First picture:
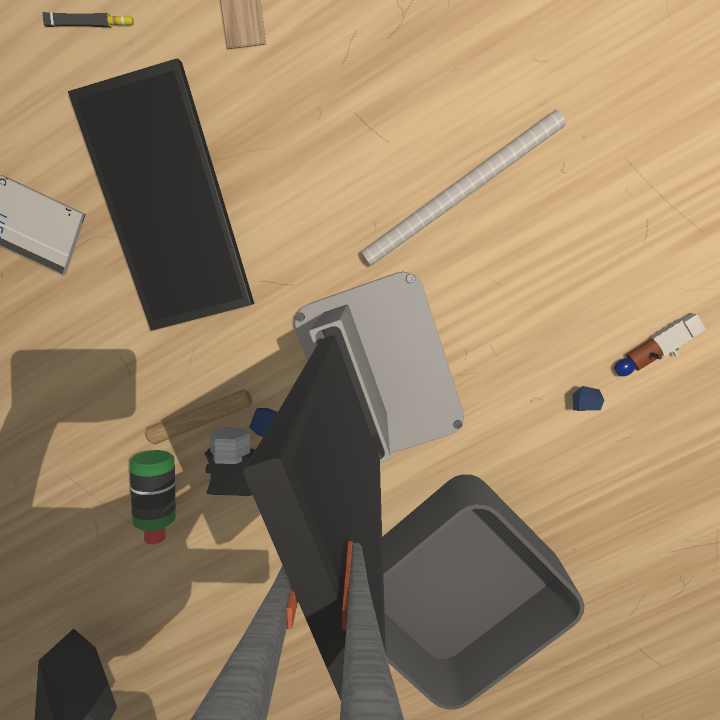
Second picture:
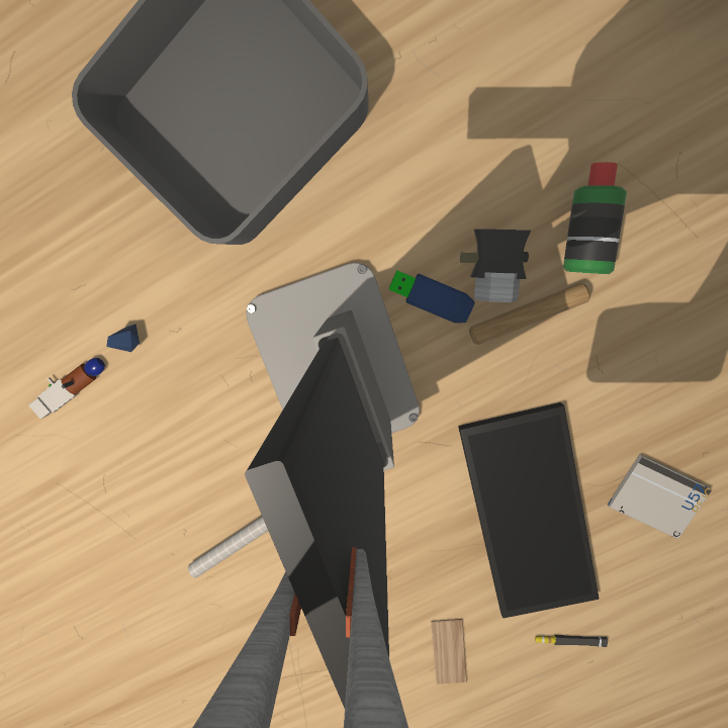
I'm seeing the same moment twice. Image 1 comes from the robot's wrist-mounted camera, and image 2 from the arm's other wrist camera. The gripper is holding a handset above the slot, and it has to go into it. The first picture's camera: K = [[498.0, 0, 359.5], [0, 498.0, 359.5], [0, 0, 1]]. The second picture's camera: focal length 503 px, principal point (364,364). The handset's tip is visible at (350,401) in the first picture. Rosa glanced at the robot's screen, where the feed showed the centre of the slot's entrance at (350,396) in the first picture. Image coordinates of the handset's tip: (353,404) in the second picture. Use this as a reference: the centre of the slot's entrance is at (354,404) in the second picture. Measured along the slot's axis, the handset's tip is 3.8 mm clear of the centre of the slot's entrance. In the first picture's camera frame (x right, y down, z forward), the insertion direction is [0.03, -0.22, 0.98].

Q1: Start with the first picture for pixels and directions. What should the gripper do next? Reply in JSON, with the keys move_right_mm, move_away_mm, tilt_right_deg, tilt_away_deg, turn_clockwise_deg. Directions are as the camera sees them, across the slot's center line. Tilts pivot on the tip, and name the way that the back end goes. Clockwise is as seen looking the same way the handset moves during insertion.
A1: {"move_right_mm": -0.1, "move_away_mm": -1.0, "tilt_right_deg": 0, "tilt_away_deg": 0, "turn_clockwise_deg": 0}
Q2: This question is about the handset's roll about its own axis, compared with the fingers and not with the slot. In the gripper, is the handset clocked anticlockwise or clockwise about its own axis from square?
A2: Anticlockwise
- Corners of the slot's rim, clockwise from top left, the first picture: (313,333), (338,324), (386,457), (362,465)
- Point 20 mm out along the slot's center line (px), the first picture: (348,410)
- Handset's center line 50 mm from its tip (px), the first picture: (344,442)
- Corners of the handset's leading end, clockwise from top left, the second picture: (322,342), (338,337), (384,464), (369,468)
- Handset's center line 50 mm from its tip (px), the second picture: (347,445)
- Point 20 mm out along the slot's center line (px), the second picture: (352,418)
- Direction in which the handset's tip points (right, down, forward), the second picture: [0.03, -0.22, 0.98]
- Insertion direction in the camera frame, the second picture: [0.03, -0.22, 0.98]
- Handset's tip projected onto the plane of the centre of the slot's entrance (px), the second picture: (354,402)
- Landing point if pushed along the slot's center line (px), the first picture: (350,399)
